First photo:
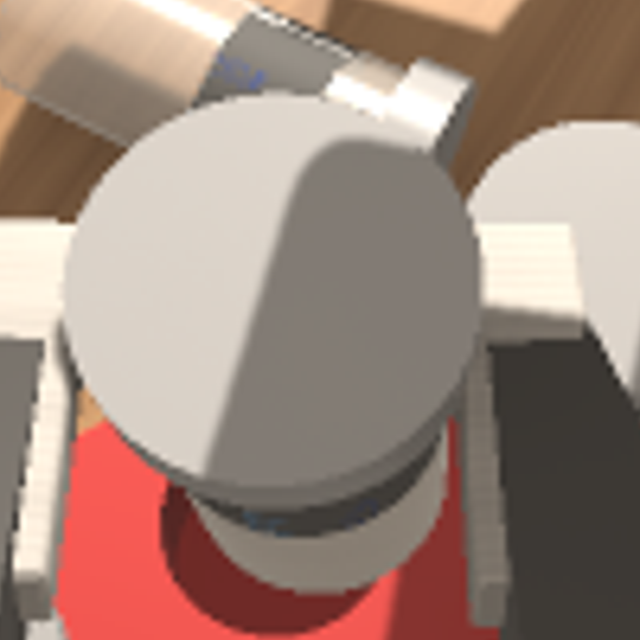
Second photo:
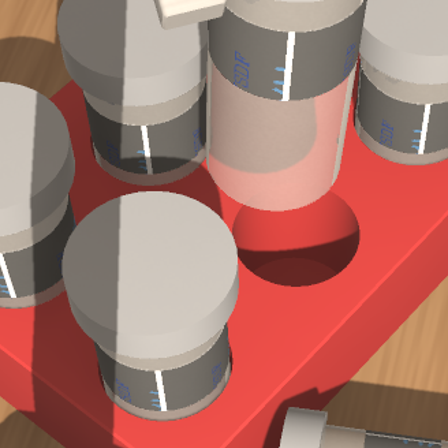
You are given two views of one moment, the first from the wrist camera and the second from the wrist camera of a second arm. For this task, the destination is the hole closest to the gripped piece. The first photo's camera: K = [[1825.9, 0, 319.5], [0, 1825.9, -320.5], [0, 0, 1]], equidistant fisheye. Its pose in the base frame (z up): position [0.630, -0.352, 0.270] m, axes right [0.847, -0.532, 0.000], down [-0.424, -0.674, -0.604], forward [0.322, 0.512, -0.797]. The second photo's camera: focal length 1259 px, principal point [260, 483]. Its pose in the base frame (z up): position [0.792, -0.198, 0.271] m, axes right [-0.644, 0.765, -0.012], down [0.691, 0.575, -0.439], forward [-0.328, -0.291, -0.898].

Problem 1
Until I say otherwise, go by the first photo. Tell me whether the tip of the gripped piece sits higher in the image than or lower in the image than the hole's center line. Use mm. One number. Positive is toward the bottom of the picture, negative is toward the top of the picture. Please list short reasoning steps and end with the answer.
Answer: Tip at [320, 474], hole at [275, 525]
Gap along the axis ≈ 28.7 mm
Pushed straight in, it lands at [320, 520]
Its miss has a component of 5.0 px toward the top of the picture
Scale that way ≈ 7.39 px/mm
Offset = 5.0 / 7.39 = 0.7 mm
Answer: -0.7
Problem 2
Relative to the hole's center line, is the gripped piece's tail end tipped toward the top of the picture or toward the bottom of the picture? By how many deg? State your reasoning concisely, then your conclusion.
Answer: Tip at [320, 474]
50 mm back along its center line: [287, 346]
If it were straight, that would be at [320, 357]
The difference has a component of 11.2 px toward the top of the picture
At about 10.54 px/mm, that's 11.2 / 10.54 = 1.1 mm
Its tail end leans asin(1.1 / 50) = 1° that way, so its tip points toward the bottom of the picture
Answer: Up, 1°
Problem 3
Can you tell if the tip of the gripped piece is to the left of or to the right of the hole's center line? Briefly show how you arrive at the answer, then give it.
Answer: Tip at [320, 474], hole at [275, 525]
Gap along the axis ≈ 28.7 mm
Pushed straight in, it lands at [320, 520]
Its miss has a component of 44.8 px right
Scale that way ≈ 7.79 px/mm
Offset = 44.8 / 7.79 = 5.8 mm
Answer: Right
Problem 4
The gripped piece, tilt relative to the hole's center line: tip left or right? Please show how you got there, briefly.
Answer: Tip at [320, 474]
50 mm back along its center line: [287, 346]
If it were straight, that would be at [320, 357]
The difference has a component of 33.0 px left
At about 11.22 px/mm, that's 33.0 / 11.22 = 2.9 mm
Its tail end leans asin(2.9 / 50) = 3° that way, so its tip points right
Answer: Right
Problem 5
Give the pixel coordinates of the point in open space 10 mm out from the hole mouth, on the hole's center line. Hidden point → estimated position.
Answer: [273, 510]
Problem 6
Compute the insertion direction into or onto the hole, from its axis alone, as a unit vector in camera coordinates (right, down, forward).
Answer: [0.00, 0.60, 0.80]
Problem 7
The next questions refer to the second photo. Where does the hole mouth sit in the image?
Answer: [295, 233]
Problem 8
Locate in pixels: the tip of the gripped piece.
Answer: [273, 159]
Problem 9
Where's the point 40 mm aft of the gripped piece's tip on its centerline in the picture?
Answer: [285, 15]
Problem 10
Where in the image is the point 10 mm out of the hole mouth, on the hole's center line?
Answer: [296, 206]
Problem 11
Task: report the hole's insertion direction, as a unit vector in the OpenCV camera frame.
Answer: [0.01, 0.44, 0.90]
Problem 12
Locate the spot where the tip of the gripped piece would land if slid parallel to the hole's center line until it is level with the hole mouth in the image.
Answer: [273, 242]
